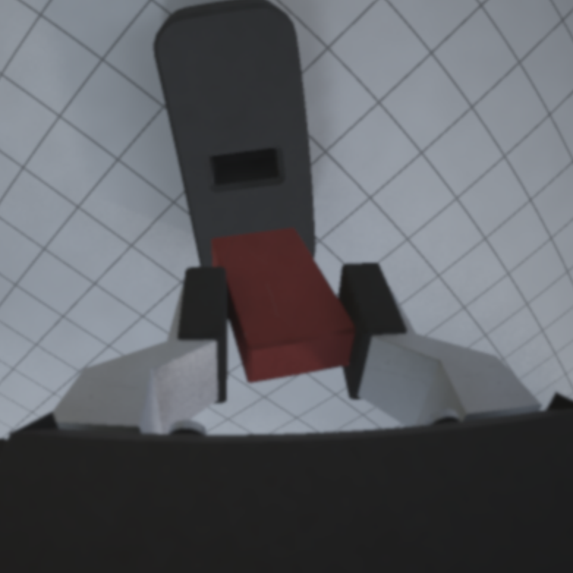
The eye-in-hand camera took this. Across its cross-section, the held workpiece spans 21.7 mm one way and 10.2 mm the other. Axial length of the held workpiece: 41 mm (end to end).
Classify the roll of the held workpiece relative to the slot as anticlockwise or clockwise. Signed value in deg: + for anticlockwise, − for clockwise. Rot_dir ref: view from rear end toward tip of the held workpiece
-6

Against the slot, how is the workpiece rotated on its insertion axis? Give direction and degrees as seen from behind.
Clockwise 6°

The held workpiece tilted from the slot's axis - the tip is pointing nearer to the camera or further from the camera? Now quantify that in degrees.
0°

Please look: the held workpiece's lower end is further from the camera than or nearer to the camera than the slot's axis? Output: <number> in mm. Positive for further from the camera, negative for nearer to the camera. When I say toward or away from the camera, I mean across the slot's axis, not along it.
2.5

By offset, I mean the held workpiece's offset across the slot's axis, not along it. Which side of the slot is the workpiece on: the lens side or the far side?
the far side

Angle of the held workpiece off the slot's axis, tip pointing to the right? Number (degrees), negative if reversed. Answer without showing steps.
-11

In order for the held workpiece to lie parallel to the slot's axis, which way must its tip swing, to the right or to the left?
right

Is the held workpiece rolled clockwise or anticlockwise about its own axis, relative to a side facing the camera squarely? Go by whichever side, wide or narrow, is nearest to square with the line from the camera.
clockwise
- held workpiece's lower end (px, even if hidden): (253, 248)
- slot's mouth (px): (245, 168)
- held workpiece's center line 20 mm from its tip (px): (274, 295)
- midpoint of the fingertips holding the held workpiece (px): (282, 300)
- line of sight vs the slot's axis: 24°
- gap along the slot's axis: 43.9 mm
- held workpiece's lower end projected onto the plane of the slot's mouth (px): (245, 176)
